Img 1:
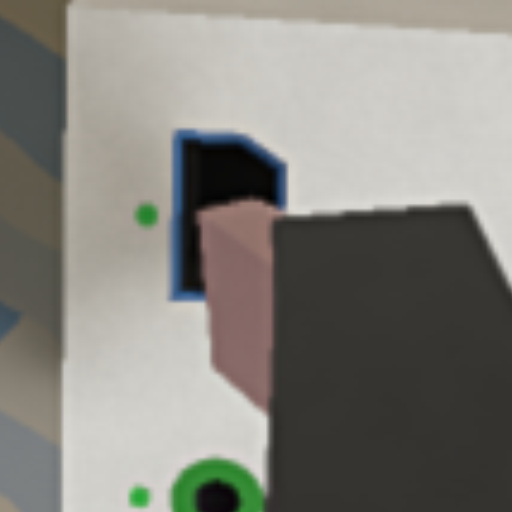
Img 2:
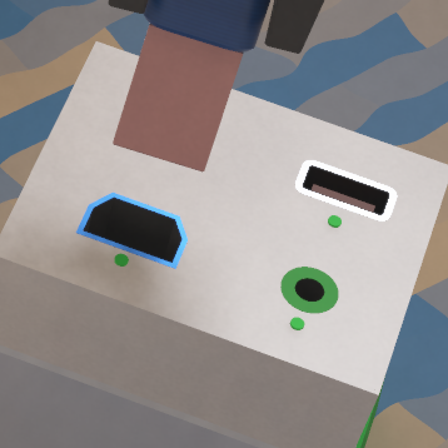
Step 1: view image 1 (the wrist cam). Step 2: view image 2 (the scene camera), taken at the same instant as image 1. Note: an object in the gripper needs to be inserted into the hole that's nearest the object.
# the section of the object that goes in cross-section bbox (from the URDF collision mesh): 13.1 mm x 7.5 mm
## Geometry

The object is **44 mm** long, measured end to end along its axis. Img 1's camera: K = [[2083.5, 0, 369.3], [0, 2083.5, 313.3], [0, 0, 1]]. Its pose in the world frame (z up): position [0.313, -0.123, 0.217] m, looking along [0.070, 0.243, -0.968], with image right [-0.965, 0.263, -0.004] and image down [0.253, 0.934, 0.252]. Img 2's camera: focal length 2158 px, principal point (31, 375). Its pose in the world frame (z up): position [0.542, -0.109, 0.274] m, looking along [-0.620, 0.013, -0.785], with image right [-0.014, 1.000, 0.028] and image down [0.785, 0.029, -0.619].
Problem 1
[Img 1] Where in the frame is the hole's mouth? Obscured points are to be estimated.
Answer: (228, 219)
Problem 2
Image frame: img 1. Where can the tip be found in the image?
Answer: (248, 279)
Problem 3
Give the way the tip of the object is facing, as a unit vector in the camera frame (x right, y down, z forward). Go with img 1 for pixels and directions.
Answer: [-0.47, -0.34, 0.82]
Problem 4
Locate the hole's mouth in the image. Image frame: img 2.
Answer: (136, 227)
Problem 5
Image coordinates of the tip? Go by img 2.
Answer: (159, 150)
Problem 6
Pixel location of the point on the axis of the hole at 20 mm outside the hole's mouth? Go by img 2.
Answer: (160, 132)
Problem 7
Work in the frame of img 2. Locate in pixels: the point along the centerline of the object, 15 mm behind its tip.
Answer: (192, 49)
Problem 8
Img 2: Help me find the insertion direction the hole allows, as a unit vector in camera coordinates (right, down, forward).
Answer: [-0.13, 0.59, 0.80]
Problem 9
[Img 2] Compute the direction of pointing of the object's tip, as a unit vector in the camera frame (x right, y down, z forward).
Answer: [-0.27, 0.87, 0.42]
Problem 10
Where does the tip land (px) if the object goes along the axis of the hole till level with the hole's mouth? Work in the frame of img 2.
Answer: (142, 215)
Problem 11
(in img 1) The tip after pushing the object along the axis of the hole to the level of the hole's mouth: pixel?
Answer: (259, 223)
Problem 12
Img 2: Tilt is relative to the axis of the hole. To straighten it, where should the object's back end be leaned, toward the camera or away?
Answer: It should be leaned toward the camera.
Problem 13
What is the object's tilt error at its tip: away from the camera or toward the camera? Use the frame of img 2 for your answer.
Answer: The tip is off by 28.2° toward the camera.
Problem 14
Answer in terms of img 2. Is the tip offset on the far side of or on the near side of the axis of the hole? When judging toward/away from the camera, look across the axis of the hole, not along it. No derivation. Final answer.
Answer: Far side
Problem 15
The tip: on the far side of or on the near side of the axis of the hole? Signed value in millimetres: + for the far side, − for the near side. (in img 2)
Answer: 3
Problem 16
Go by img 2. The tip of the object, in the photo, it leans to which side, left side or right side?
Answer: left
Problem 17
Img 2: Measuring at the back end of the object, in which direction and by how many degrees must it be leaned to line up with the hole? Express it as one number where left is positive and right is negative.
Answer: +3.0°
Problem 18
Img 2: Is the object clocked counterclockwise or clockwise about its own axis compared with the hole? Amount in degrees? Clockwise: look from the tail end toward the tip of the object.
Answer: 6.9° counterclockwise
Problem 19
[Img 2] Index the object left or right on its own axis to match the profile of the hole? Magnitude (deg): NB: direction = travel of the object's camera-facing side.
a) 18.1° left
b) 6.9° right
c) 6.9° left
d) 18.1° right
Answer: c
